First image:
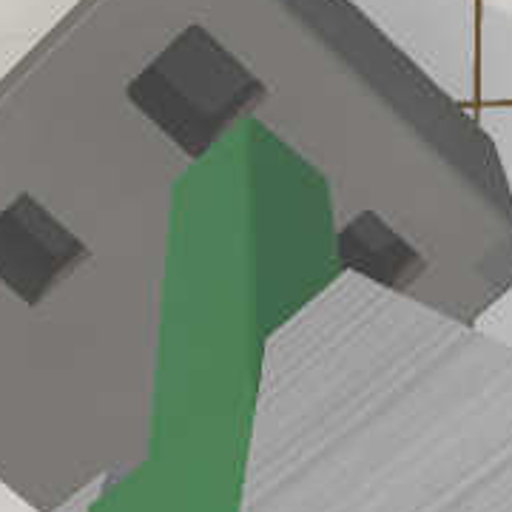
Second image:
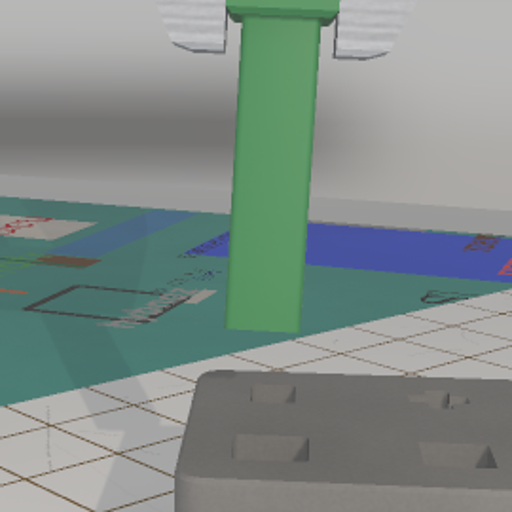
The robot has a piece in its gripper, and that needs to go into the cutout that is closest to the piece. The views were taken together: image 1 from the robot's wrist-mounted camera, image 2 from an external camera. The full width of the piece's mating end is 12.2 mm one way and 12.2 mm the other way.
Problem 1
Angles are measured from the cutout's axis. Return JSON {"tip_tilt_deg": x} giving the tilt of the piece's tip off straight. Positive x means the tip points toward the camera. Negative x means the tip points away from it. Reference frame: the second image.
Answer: {"tip_tilt_deg": 7}

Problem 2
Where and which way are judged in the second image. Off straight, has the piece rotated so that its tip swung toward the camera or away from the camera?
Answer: Toward the camera

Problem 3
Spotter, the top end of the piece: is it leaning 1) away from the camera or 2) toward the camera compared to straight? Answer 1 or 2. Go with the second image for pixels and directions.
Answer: 1

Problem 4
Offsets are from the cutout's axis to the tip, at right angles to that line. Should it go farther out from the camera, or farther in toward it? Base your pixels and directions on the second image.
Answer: Farther in toward the camera, 8.2 mm.

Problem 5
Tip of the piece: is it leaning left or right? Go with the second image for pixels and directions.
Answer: Left.

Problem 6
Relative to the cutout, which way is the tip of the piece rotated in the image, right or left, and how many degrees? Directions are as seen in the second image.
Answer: Left, 2 degrees

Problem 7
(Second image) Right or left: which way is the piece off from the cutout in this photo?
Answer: It's off to the left.

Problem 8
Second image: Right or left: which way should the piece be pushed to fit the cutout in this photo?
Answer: It should be pushed to the right.

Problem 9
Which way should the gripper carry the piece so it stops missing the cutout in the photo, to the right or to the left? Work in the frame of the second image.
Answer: It should carry it to the right.
